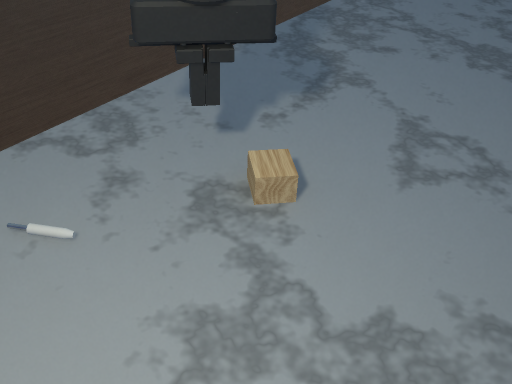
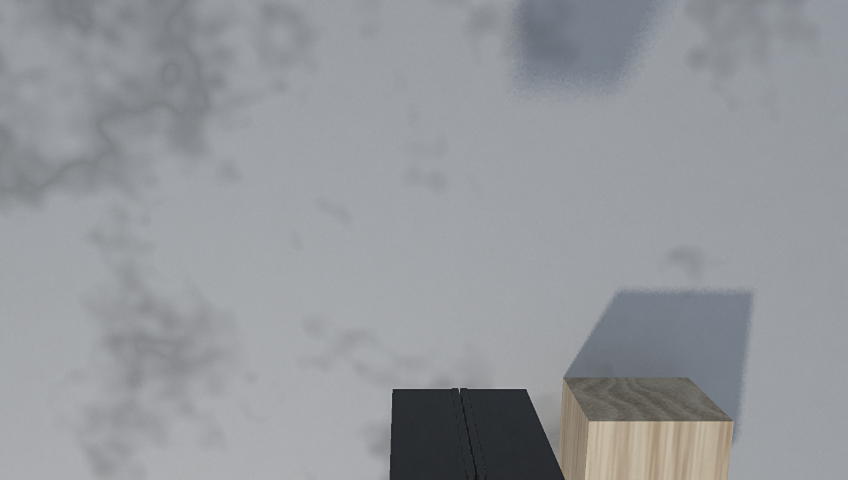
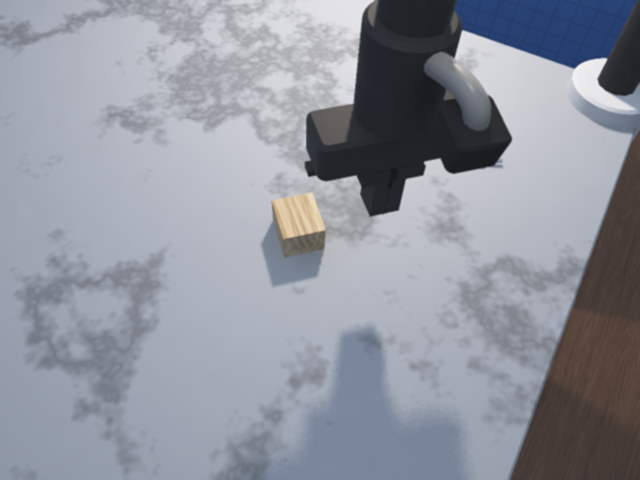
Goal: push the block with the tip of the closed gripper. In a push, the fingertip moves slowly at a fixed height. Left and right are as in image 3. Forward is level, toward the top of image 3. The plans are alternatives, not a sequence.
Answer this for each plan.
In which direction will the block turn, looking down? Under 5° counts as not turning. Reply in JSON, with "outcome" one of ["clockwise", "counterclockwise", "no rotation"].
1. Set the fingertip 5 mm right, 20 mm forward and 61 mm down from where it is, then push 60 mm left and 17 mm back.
{"outcome": "clockwise"}
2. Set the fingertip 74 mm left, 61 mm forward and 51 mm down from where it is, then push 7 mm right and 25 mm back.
{"outcome": "no rotation"}
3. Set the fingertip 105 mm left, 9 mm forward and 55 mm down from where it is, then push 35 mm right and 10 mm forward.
{"outcome": "no rotation"}
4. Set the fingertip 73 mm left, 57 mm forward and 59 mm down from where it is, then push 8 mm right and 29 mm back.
{"outcome": "no rotation"}
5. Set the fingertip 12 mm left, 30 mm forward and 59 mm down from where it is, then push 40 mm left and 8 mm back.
{"outcome": "no rotation"}
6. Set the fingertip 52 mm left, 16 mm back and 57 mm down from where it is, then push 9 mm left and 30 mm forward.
{"outcome": "no rotation"}
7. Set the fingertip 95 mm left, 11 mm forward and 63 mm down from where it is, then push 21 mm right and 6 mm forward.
{"outcome": "no rotation"}
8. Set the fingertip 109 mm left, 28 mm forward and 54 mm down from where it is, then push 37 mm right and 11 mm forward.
{"outcome": "clockwise"}
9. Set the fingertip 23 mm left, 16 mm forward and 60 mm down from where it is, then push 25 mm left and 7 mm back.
{"outcome": "clockwise"}
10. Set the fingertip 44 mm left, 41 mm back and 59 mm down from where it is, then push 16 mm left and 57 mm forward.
{"outcome": "no rotation"}
